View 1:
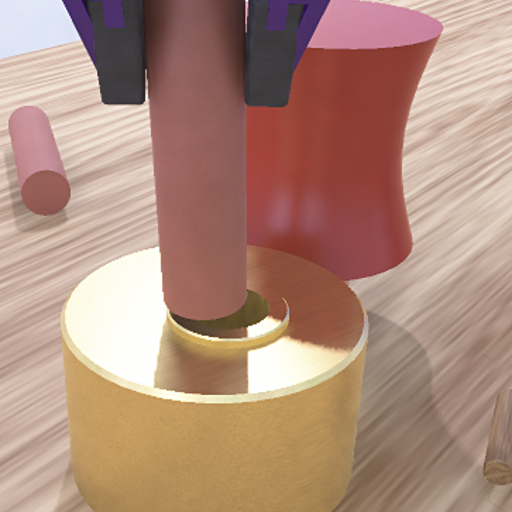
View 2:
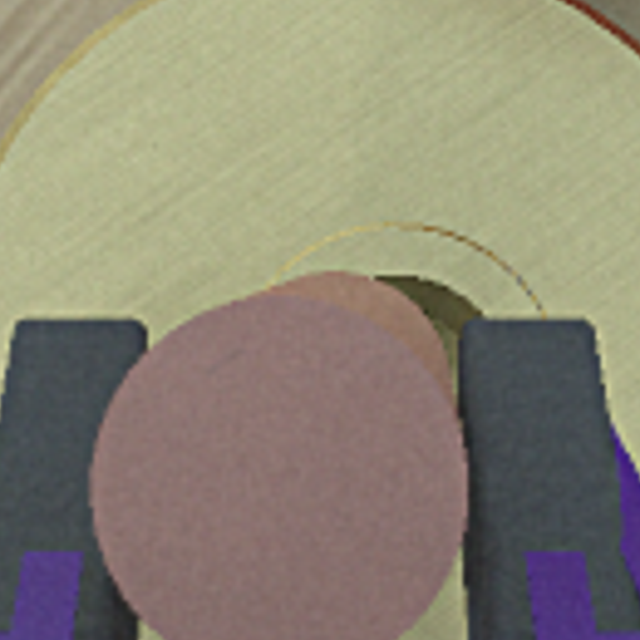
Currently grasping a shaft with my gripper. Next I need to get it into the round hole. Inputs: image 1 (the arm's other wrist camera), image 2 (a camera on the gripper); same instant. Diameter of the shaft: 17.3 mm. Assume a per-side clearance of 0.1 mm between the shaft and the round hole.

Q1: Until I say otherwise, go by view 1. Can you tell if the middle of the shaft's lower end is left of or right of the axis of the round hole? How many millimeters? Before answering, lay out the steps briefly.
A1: Tip at [205, 295], round hole at [227, 306]
Gap along the axis ≈ 2.7 mm
Pushed straight in, it lands at [204, 306]
Its miss has a component of 22.9 px left
Scale that way ≈ 4.84 px/mm
Offset = 22.9 / 4.84 = 4.7 mm
Answer: Left, 4.7 mm
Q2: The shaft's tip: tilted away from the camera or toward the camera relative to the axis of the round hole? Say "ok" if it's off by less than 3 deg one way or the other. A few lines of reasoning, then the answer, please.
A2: If it were straight, the shaft would be seen about 60° from end-on
It's seen about 55° from end-on
Its tail end leans 60 - 55 = 5° toward the camera, so its tip points away from the camera
Answer: Away
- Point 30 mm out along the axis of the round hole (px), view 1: [231, 170]
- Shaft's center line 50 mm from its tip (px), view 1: [195, 57]
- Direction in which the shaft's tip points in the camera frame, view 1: [0.02, 0.82, 0.57]
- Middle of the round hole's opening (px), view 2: [397, 392]
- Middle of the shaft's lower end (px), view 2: [334, 389]
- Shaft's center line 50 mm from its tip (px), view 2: [304, 442]
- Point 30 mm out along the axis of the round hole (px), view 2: [413, 378]
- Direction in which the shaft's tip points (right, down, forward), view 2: [0.04, 0.13, 0.99]
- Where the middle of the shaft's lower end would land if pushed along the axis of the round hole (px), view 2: [333, 390]
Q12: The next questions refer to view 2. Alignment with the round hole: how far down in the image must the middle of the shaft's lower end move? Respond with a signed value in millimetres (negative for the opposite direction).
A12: 0.2
